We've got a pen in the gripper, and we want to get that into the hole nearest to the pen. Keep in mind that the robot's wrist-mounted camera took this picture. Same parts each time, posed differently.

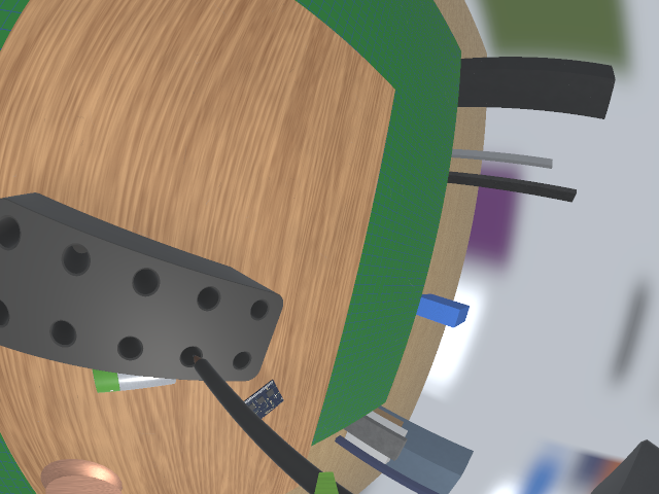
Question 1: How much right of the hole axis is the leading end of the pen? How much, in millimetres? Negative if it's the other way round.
1.8

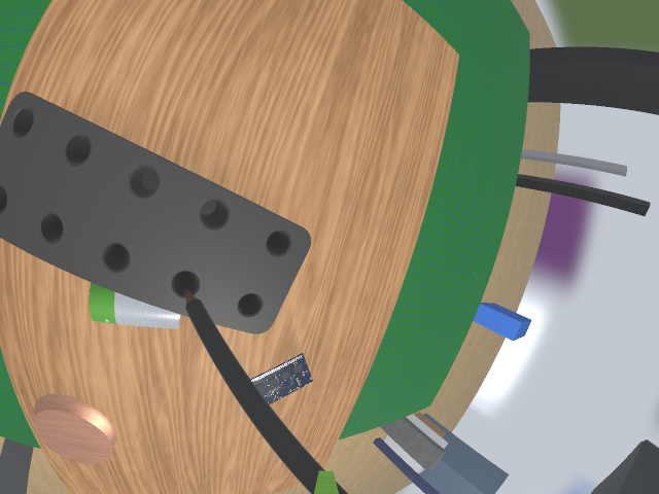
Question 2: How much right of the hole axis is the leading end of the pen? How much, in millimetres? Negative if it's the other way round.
-0.4

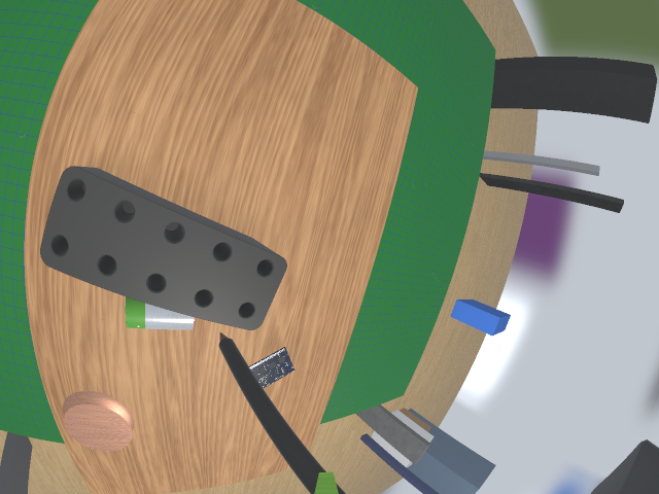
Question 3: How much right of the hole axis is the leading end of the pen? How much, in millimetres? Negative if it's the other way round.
0.0

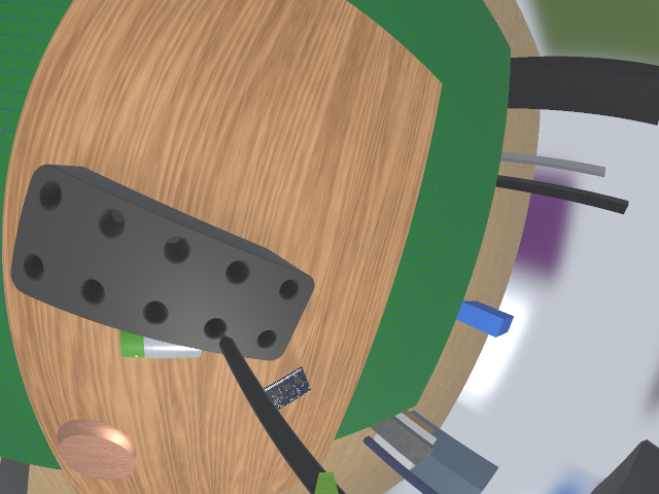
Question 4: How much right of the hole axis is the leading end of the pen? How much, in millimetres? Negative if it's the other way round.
1.9

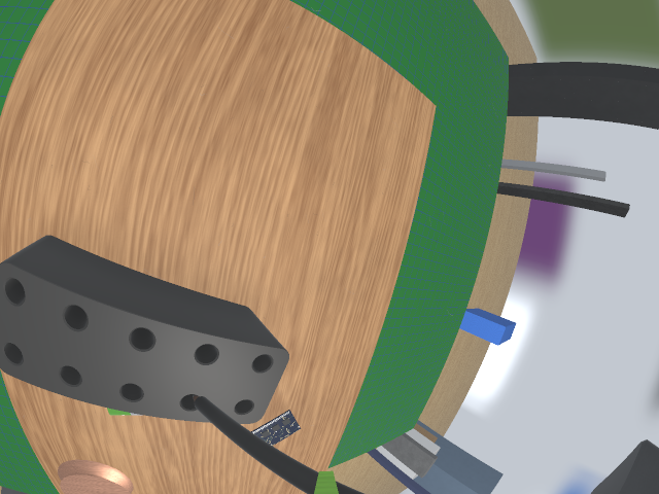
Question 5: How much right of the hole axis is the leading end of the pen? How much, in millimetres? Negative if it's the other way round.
2.5
